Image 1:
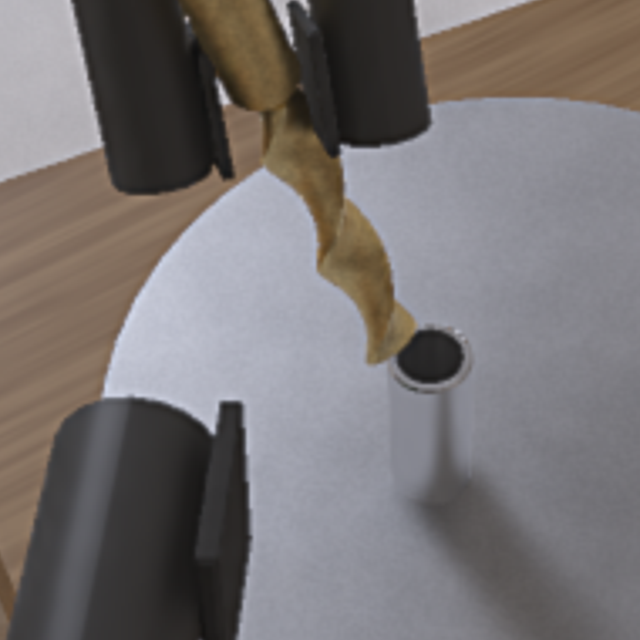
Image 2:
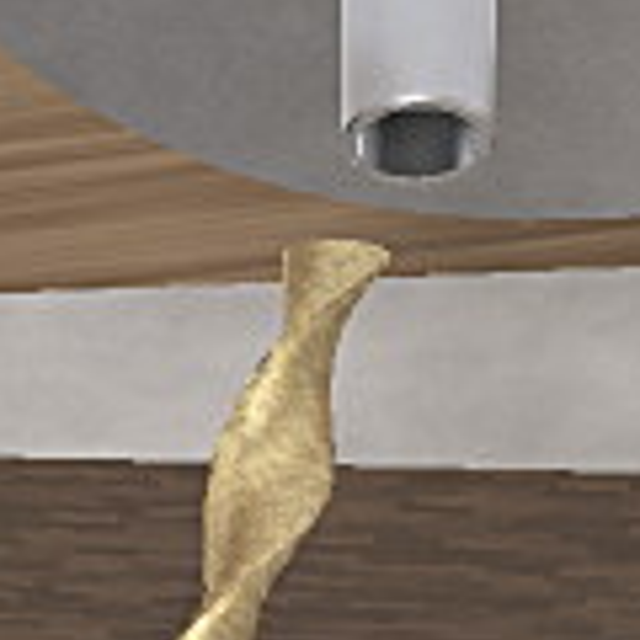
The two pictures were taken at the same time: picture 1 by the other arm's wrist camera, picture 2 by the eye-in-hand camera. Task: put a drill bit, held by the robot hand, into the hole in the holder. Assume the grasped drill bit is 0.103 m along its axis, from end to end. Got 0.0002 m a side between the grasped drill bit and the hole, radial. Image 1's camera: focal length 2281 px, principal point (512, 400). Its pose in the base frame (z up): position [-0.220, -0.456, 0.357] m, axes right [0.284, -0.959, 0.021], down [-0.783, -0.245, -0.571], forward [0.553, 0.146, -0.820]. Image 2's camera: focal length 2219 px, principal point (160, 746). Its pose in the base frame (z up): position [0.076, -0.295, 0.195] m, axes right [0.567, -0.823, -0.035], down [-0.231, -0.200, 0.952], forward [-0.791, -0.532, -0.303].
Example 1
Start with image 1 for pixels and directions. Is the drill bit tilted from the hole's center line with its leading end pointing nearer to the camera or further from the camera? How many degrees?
further, 3°
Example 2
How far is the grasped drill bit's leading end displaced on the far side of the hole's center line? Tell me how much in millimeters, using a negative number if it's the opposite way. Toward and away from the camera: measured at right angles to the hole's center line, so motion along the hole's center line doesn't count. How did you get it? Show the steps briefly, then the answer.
Image 1: leading end at (390, 341), hole at (429, 356)
Image 2: leading end at (336, 254), hole at (418, 144)
Let g be the gap along the axis, d the offset away from image 1's camera, and s the offset to the right in image 1
s ≈ -5.4 mm
In image 1 it looks 2.1 mm out along the axis: 0.59 g + 0.81 d + 0.01 s = 2.1
In image 2 it looks 8.3 mm out along the axis: 0.84 g - 0.5 d + 0.2 s = 8.3
Solving: g = 8.9 mm, d = -3.8 mm
Final answer: -3.8
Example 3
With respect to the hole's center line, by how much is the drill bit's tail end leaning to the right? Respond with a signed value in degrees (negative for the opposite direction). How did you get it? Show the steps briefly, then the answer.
Leading end at (390, 341)
50 mm back along its center line: (283, 119)
If it were straight, that would be at (381, 93)
The difference has a component of 99.0 px to the left
At about 8.4 px/mm, that's 99.0 / 8.4 = 11.8 mm
Its tail end leans asin(11.8 / 50) = 14° that way, so its leading end points to the right
Final answer: -14
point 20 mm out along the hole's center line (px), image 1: (428, 269)
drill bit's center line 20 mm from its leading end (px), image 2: (271, 475)
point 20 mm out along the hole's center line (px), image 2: (418, 370)
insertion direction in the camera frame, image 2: [0.03, -0.95, 0.30]
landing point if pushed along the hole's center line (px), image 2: (337, 157)
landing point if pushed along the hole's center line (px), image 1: (392, 379)
